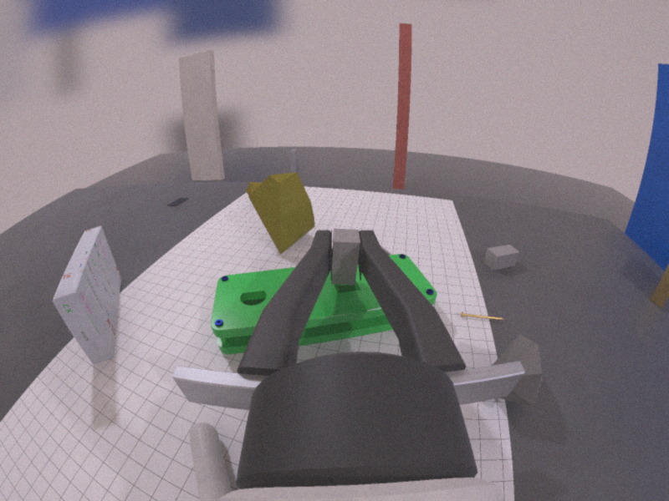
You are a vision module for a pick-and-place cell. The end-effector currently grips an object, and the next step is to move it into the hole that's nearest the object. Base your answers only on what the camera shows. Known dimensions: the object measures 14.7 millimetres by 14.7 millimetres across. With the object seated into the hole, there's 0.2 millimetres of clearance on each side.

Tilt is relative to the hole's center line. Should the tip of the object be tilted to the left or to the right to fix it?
The tip should be tilted to the right.

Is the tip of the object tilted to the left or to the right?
The tip is tilted to the left.

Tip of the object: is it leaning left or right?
Left.

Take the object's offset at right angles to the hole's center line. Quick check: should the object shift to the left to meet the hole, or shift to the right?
It should shift to the right.

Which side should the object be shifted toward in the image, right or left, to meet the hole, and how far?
Right, 2.1 mm

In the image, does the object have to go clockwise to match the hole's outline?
No.

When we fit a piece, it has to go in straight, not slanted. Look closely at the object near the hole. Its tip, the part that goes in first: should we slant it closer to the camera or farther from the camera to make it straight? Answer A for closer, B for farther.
A

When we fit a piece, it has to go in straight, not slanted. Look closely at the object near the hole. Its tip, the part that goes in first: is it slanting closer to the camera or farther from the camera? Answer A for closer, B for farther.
B

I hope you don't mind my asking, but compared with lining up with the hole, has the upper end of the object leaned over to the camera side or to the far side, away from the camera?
Camera side
